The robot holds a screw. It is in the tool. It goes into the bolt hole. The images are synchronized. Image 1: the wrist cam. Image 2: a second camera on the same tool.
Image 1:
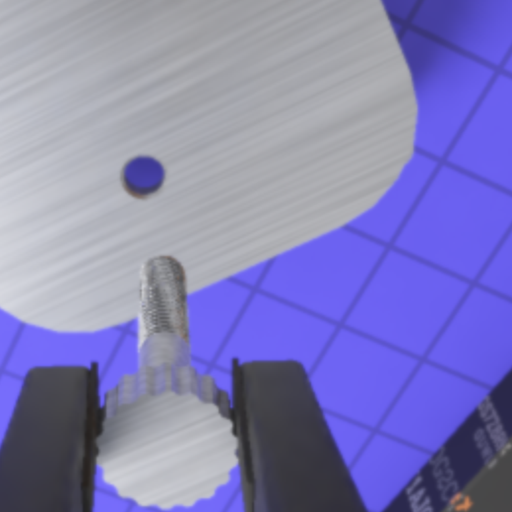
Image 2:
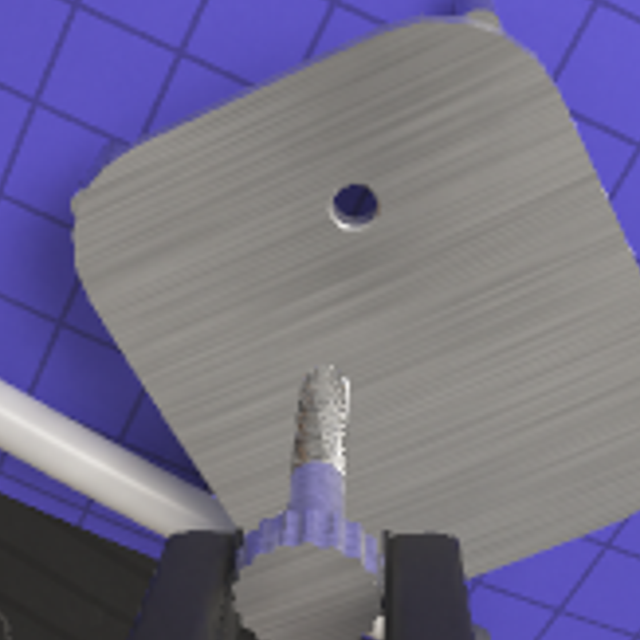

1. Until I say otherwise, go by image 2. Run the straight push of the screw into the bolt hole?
Not yet. Move the screw 1.8 mm right and 3.6 mm to the near side. Then guide it straight in.

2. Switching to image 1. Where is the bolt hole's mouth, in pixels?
(144, 177)

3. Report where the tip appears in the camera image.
(162, 274)

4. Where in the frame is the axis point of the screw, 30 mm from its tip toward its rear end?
(166, 435)

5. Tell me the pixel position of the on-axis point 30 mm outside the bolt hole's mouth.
(144, 279)

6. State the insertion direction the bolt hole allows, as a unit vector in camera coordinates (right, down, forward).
[-0.01, -0.50, 0.87]

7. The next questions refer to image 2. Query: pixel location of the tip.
(325, 386)

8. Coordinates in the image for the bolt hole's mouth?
(354, 207)

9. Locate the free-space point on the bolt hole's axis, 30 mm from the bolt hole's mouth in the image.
(347, 327)

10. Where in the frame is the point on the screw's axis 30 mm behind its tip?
(309, 581)

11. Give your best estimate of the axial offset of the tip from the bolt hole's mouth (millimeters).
35.7 mm

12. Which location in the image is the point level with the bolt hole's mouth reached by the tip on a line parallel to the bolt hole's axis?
(338, 233)

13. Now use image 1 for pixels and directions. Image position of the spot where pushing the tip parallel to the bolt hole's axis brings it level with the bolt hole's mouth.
(159, 152)
